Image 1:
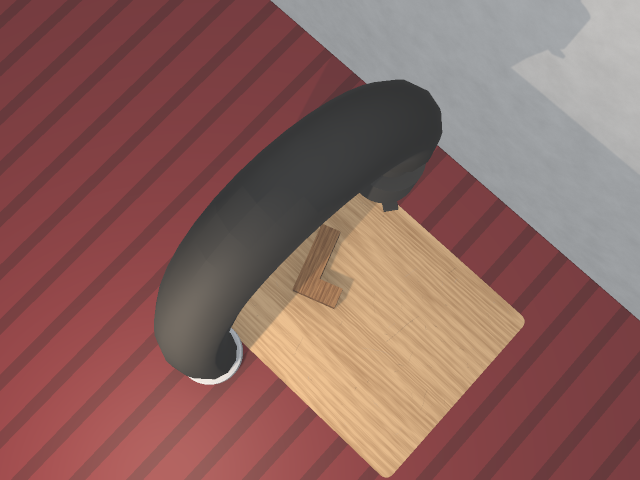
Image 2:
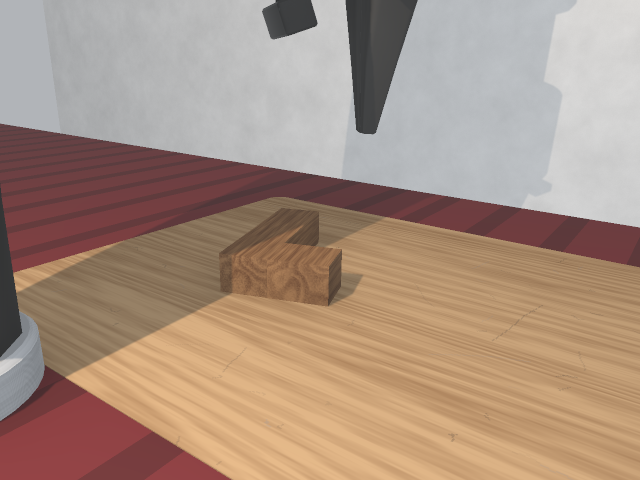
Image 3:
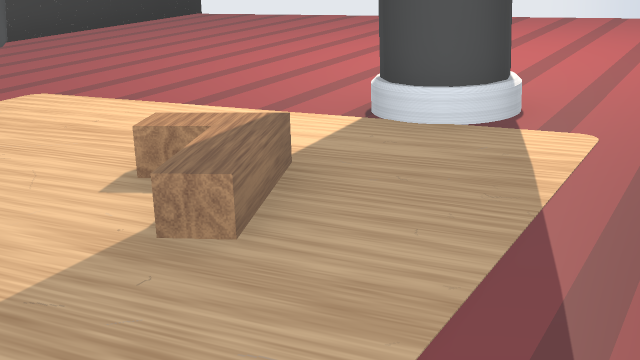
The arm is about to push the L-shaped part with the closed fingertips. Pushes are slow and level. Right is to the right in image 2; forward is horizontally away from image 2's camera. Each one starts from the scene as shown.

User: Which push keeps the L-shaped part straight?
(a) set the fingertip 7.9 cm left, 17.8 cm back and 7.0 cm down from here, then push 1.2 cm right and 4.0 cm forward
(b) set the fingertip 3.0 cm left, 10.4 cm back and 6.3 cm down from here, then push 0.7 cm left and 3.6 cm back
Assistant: (a)

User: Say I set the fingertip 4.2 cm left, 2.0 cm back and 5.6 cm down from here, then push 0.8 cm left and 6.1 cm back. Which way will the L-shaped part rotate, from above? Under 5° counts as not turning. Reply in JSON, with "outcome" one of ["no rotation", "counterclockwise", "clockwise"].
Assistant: {"outcome": "no rotation"}

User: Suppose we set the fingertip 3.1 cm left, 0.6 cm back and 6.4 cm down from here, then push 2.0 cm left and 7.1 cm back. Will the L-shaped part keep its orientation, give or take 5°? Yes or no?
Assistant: Yes

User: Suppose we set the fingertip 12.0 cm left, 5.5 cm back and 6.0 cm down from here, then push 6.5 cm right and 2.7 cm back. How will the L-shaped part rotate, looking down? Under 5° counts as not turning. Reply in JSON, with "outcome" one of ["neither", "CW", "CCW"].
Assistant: {"outcome": "CW"}

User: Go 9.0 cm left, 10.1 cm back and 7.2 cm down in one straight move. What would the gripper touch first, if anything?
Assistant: The L-shaped part

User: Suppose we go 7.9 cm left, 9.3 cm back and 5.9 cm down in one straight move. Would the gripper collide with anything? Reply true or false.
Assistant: true
